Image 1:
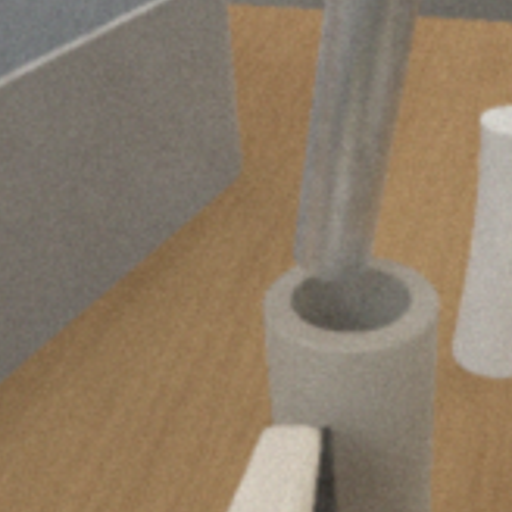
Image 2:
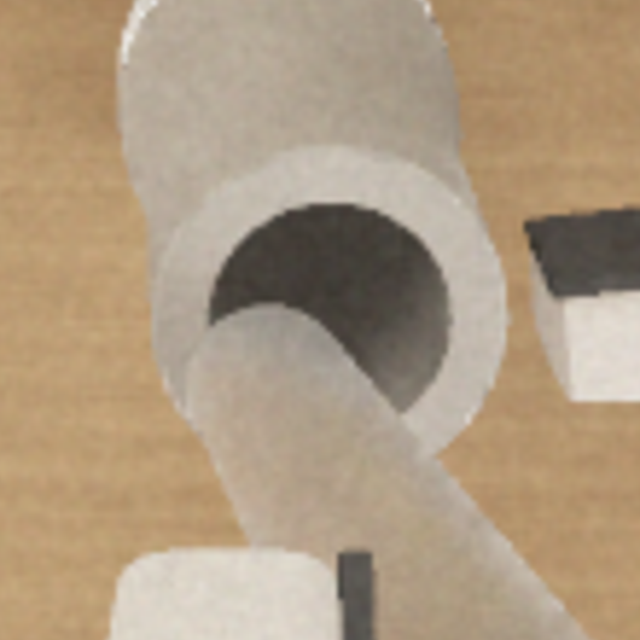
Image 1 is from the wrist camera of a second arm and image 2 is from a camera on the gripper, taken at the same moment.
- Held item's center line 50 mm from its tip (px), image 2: (358, 531)
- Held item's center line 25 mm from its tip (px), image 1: (362, 65)
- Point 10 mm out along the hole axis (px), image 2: (339, 371)
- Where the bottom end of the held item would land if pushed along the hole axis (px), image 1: (332, 279)
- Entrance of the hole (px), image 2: (329, 321)
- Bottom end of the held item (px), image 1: (331, 258)

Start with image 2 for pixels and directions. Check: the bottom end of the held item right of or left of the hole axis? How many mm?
Left, 4 mm

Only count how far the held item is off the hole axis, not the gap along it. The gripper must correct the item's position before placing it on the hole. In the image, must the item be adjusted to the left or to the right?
To the right

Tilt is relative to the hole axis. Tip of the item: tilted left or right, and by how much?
Left by 4°
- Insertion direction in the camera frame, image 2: [-0.04, -0.29, 0.96]
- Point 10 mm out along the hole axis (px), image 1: (349, 225)
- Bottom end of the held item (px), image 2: (267, 385)
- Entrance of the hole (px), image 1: (351, 298)
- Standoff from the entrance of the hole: 3 mm

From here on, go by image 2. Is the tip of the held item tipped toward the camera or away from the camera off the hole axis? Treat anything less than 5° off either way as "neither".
Away

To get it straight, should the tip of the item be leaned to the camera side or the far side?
Lean it 9° to the camera side.

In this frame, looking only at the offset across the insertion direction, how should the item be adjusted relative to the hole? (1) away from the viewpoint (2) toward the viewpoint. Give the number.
2

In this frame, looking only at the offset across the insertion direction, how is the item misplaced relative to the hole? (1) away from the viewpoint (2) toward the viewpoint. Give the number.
1
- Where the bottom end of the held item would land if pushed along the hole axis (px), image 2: (265, 370)

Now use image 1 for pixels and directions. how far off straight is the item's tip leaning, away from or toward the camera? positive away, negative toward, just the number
+4°

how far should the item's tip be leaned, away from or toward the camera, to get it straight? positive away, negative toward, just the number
-4°
